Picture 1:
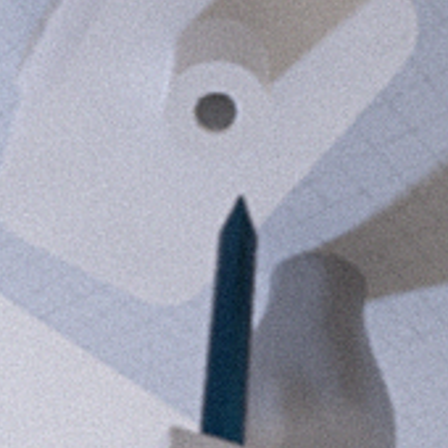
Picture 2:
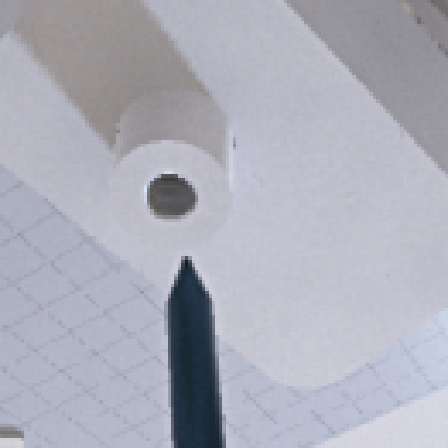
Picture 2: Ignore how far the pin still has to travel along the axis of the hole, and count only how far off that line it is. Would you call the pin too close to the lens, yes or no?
Yes
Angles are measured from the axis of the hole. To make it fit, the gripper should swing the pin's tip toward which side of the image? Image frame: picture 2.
Right
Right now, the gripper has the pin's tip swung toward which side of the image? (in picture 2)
Left
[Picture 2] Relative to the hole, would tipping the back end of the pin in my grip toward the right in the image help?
No
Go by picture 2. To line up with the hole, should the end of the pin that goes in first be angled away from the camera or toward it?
away
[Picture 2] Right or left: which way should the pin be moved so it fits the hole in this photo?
left
